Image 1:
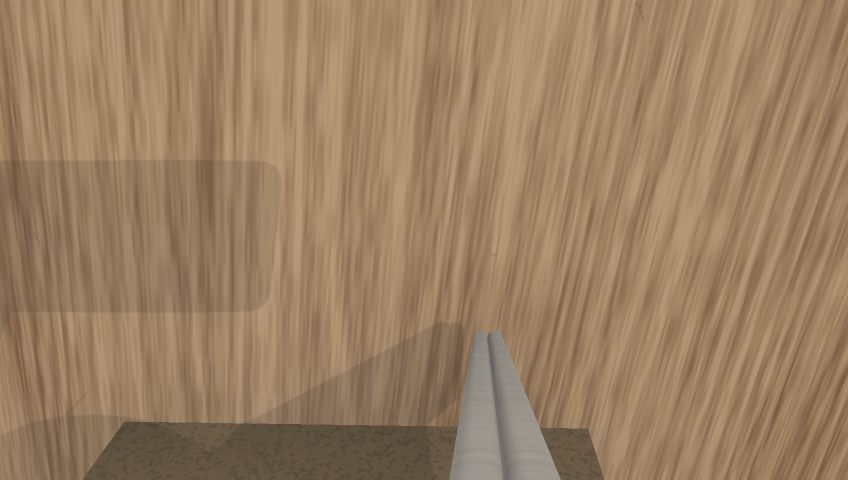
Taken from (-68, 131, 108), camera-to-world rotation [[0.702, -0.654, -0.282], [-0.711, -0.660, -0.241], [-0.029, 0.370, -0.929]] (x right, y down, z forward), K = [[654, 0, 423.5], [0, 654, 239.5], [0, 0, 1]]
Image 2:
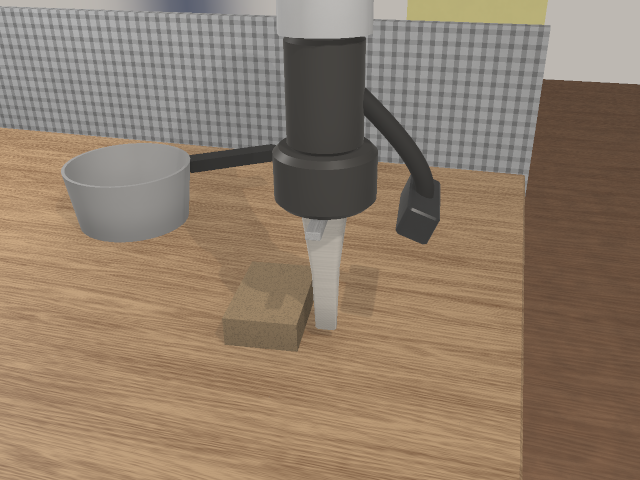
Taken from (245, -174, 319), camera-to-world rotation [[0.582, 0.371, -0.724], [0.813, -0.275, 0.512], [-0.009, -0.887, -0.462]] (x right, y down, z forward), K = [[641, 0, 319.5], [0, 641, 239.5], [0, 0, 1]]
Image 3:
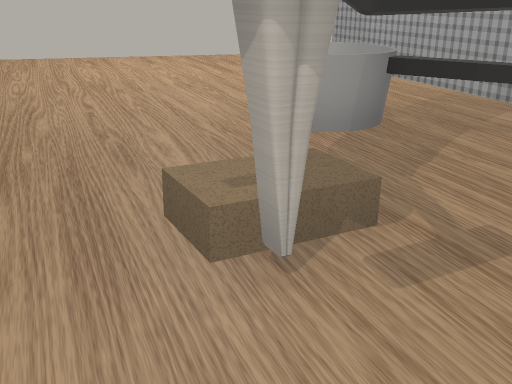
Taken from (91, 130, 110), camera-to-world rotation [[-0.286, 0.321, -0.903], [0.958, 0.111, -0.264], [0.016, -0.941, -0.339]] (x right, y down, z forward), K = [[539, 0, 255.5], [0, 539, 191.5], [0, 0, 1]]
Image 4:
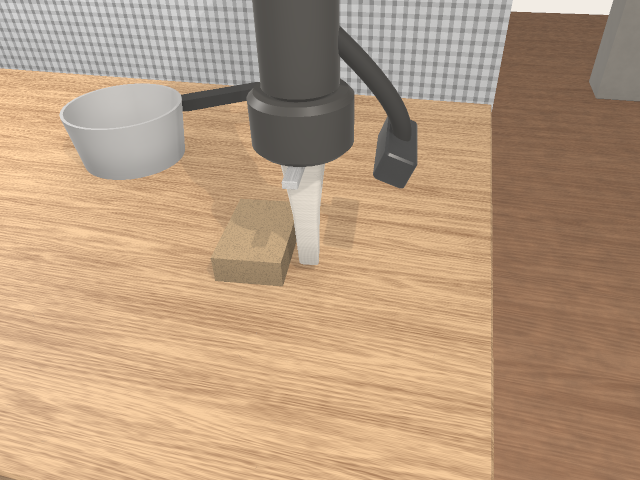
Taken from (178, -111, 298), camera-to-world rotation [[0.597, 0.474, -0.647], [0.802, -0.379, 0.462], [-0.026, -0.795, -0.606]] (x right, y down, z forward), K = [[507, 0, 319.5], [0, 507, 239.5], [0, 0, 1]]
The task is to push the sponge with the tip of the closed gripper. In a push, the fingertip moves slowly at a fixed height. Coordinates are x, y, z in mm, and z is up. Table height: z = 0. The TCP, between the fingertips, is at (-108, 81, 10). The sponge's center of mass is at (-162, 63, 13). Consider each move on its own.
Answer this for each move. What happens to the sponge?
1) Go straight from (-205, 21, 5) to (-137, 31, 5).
It slides, and turns counterclockwise by about 30° (seen from above).
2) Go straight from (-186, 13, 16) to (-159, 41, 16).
It slides, and turns counterclockwise by about 15° (seen from above).
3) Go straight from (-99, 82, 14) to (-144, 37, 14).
It slides, and turns clockwise by about 35° (seen from above).
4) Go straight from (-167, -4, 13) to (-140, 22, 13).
It slides, and turns counterclockwise by about 20° (seen from above).
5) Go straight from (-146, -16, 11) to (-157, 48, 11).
It slides along with almost no turn.
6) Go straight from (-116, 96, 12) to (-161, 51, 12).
It slides, and turns clockwise by about 25° (seen from above).
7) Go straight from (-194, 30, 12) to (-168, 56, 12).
It slides along with almost no turn.
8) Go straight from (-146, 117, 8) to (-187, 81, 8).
It slides, and turns counterclockwise by about 35° (seen from above).
